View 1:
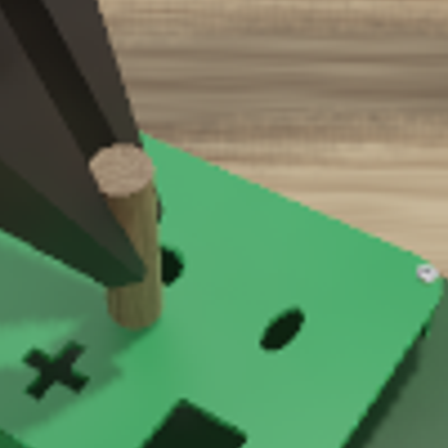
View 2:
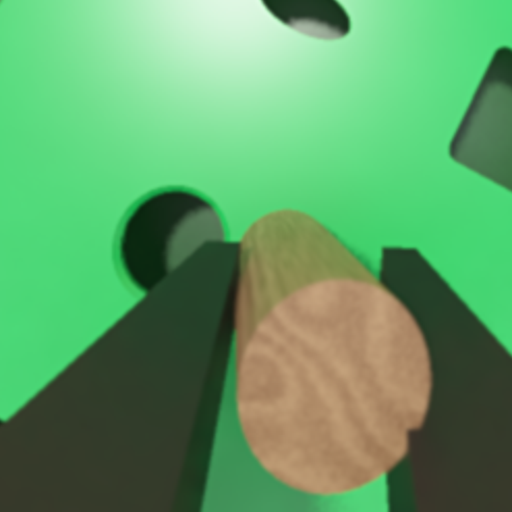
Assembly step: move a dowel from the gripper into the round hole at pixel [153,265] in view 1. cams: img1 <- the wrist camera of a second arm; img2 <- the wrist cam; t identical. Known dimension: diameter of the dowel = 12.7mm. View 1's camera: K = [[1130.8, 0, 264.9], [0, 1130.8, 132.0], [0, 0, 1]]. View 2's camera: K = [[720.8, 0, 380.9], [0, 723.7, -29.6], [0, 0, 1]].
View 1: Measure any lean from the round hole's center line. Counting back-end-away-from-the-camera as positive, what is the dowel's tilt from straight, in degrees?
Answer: -7 degrees

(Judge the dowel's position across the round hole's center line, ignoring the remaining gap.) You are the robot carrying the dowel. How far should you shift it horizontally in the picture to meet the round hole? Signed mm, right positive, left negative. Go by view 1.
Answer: +5.0 mm

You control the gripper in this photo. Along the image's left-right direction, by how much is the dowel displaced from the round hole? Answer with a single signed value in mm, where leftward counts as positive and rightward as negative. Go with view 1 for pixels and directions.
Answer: +5.0 mm

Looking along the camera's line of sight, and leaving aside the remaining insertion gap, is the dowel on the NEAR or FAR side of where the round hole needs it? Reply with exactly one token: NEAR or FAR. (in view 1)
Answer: NEAR

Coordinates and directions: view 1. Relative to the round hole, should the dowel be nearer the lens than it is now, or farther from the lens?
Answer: Farther

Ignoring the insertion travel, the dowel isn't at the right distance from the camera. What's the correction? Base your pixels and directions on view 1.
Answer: Move it farther from the camera.
